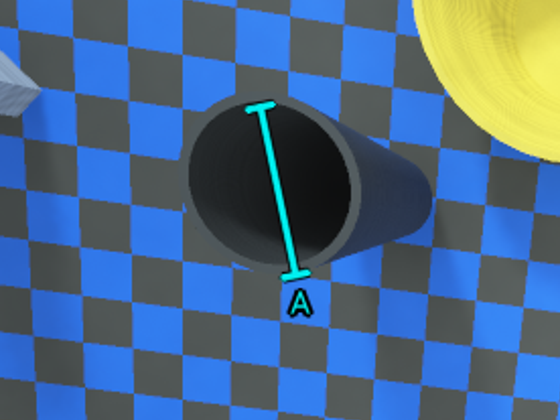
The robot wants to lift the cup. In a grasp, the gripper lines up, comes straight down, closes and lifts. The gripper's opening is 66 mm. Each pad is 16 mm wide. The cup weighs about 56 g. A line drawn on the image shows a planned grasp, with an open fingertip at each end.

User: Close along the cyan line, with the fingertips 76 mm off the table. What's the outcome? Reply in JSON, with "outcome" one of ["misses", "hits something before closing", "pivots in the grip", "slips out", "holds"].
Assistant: {"outcome": "holds"}
